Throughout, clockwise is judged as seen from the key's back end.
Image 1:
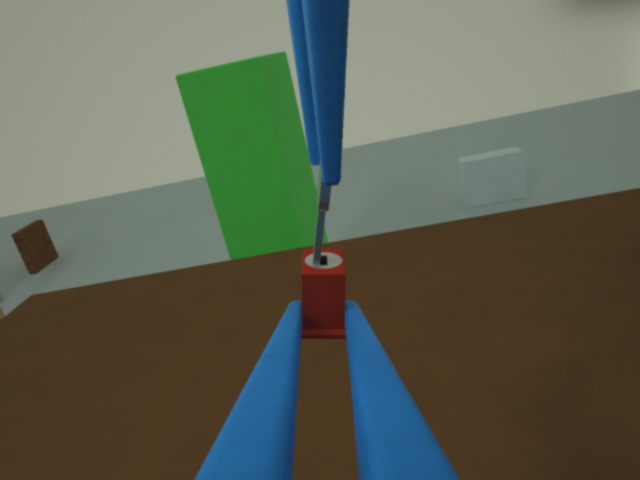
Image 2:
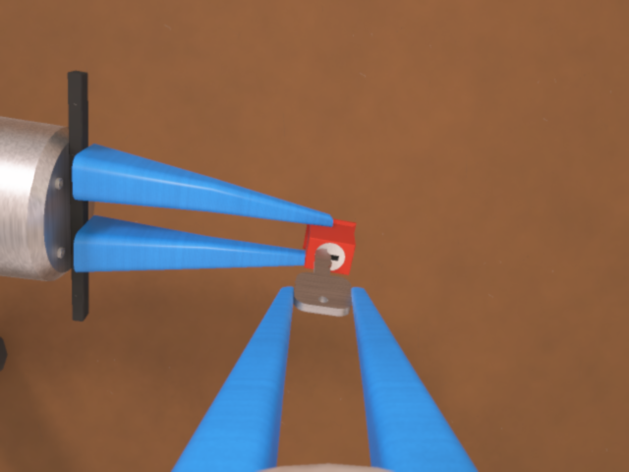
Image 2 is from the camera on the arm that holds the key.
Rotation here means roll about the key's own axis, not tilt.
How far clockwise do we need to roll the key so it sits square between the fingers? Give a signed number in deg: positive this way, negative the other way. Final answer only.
-8.4
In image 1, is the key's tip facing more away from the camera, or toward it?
Away
